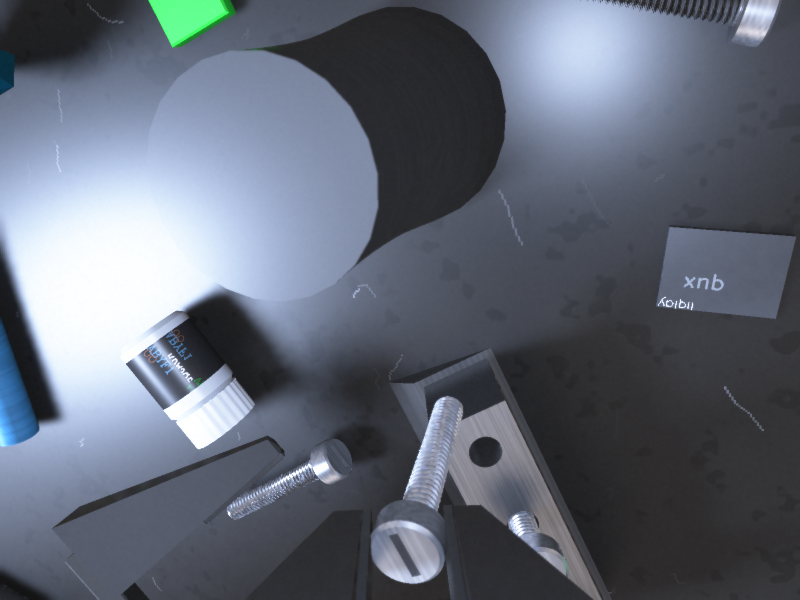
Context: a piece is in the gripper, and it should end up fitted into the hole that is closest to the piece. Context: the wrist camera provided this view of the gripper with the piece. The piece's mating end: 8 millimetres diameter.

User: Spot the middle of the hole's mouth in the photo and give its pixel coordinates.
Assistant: [485, 452]

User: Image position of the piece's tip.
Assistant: [449, 408]

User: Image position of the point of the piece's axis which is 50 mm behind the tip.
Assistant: [411, 534]

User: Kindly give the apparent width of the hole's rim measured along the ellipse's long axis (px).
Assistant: 34 px

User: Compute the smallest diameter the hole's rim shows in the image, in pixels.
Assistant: 30 px

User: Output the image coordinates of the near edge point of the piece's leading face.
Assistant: [445, 395]

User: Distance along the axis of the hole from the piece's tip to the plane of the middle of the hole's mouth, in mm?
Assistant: 1 mm

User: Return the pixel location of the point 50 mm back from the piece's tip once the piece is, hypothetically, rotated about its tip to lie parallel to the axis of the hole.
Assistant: [470, 509]

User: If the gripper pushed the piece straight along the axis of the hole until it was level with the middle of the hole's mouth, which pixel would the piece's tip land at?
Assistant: [448, 406]

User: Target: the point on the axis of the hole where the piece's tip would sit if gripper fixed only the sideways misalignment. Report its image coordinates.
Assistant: [486, 454]

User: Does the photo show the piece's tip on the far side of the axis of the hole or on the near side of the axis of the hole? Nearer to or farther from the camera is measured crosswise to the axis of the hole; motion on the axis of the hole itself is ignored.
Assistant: near side

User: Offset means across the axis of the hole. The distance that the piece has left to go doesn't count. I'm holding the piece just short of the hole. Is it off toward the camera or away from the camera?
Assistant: It's off toward the camera.

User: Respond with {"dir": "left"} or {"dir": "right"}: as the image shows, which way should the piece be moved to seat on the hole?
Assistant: {"dir": "right"}

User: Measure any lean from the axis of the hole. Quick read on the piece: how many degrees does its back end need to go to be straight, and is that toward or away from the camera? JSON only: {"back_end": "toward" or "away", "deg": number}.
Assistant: {"back_end": "toward", "deg": 4}

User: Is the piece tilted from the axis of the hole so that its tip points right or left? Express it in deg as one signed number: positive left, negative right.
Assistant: -15

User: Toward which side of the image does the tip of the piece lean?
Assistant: Right
